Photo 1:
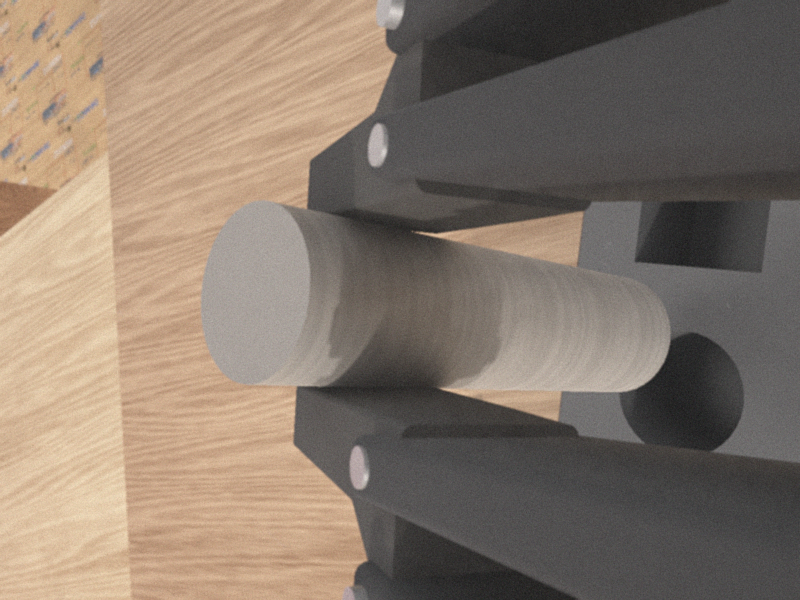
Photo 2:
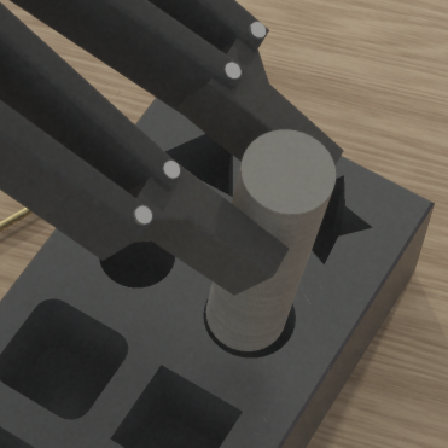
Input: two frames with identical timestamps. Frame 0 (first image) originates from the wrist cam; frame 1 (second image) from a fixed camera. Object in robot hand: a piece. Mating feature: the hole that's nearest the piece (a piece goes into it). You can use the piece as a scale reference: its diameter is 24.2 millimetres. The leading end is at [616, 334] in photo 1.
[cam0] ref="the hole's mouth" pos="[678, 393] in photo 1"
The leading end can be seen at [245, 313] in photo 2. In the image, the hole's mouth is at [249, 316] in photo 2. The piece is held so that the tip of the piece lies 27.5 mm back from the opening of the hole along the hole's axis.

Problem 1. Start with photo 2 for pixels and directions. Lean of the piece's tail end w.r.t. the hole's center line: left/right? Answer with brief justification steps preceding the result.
Leading end at [245, 313]
50 mm back along its center line: [267, 243]
If it were straight, that would be at [256, 230]
The difference has a component of 12.3 px right
At about 3.64 px/mm, that's 12.3 / 3.64 = 3.4 mm
Its tail end leans asin(3.4 / 50) = 4° that way, so its leading end points left
Answer: Right
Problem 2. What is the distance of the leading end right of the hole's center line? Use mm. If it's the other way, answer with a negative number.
-1.2
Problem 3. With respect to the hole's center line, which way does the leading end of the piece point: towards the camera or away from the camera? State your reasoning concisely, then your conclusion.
If it were straight, the piece would be seen about 28° from end-on
It's seen about 24° from end-on
Its tail end leans 28 - 24 = 4° towards the camera, so its leading end points away from the camera
Answer: Away
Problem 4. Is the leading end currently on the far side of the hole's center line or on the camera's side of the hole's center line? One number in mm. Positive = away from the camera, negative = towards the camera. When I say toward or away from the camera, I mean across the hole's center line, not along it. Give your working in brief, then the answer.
Photo 2: leading end at [245, 313], hole at [249, 316]
Photo 1: leading end at [616, 334], hole at [678, 393]
Let g be the gap along the axis, d the offset away from photo 2's camera, and s the offset to the right in photo 2
s ≈ -1.2 mm
In photo 2 it looks 0.6 mm out along the axis: 0.46 g + 0.89 d = 0.6
In photo 1 it looks -13.7 mm across the axis (down is positive): 0.99 d + 0.12 s = -13.7
Solving: g = 27.8 mm, d = -13.7 mm
Answer: -13.7
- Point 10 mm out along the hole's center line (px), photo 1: [661, 395]
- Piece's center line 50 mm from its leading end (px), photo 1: [462, 316]
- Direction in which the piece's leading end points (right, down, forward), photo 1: [0.70, 0.09, 0.71]
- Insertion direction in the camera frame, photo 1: [0.64, 0.04, 0.77]
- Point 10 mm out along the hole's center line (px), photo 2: [251, 301]
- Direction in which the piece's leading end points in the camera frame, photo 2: [-0.05, 0.47, 0.88]
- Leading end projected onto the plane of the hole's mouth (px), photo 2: [241, 354]
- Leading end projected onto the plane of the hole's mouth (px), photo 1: [667, 335]
